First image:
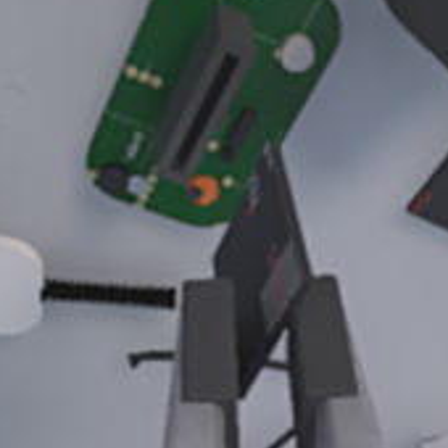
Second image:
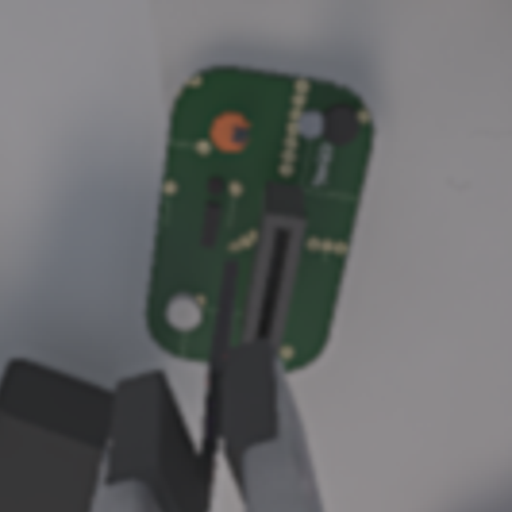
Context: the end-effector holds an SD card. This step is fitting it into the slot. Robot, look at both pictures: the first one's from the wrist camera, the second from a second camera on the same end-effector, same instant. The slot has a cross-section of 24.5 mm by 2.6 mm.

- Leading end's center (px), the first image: (244, 204)
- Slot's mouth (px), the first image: (203, 116)
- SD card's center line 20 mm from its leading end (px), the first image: (259, 286)
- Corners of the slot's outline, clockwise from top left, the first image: (226, 52), (240, 58), (181, 173), (168, 169)
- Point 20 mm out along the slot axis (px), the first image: (208, 181)
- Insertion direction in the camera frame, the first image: [-0.09, -0.70, 0.71]
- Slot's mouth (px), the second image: (271, 295)
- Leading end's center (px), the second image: (225, 331)
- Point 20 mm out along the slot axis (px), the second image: (271, 356)
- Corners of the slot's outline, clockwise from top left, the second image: (276, 227), (291, 229), (266, 359), (251, 357)
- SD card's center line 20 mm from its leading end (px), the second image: (215, 400)
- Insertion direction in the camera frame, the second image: [0.04, -0.56, 0.83]
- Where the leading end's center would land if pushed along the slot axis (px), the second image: (228, 276)
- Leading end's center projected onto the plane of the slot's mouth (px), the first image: (236, 142)

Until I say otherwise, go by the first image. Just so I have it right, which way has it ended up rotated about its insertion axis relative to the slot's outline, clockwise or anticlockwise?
Anticlockwise

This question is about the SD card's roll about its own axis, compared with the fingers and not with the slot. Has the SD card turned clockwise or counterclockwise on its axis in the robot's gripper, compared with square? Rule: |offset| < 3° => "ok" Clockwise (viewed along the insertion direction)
Clockwise

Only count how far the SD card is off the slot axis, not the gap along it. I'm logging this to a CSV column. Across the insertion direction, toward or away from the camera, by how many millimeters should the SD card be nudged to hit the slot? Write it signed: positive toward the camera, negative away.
5.9

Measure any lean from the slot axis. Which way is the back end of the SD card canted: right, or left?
It's canted right.

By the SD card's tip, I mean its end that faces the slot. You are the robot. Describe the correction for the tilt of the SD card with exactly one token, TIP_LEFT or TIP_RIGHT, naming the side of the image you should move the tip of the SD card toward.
TIP_RIGHT
